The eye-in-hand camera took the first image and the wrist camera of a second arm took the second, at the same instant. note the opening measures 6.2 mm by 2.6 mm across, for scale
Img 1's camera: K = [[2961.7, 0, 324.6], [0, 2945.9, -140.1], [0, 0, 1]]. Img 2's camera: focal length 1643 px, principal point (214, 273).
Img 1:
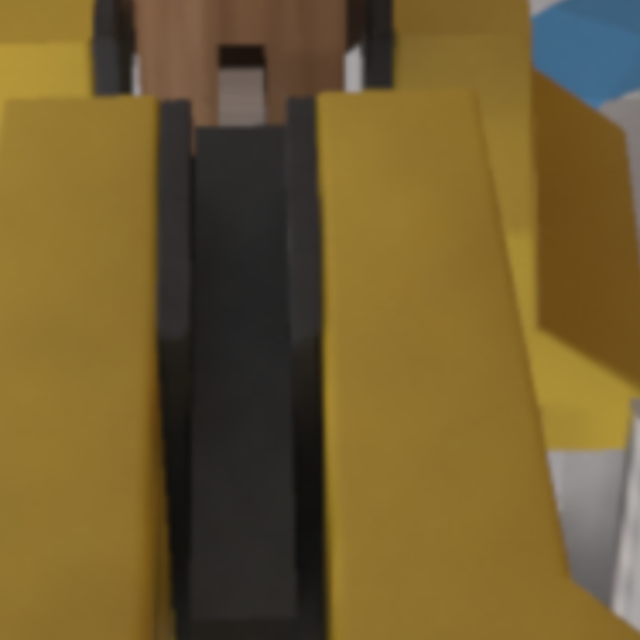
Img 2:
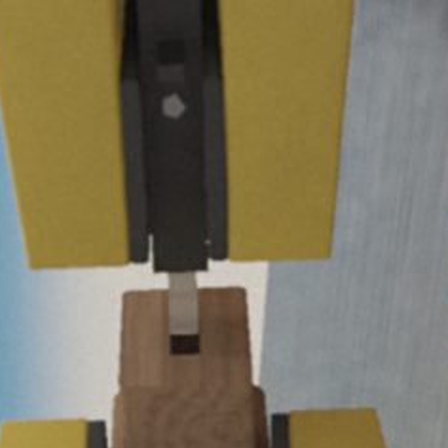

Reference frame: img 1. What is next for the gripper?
It's lined up and straight, so push it straight in.
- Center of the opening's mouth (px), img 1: (242, 86)
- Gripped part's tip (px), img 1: (242, 108)
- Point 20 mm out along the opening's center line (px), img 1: (244, 365)
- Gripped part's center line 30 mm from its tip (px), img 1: (245, 558)
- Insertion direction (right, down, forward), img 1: [-0.02, -0.63, 0.78]
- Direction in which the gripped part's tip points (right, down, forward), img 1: [-0.03, -0.63, 0.78]
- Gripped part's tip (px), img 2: (184, 315)
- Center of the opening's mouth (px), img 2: (185, 334)
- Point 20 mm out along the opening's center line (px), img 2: (175, 125)
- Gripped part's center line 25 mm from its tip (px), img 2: (172, 45)
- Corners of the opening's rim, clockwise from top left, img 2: (169, 314), (199, 313), (200, 354), (170, 355)
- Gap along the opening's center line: 0.19 cm
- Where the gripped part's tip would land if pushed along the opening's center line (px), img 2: (185, 333)
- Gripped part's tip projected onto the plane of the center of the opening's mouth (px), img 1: (242, 84)
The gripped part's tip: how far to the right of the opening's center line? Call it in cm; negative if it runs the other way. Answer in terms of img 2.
0.00
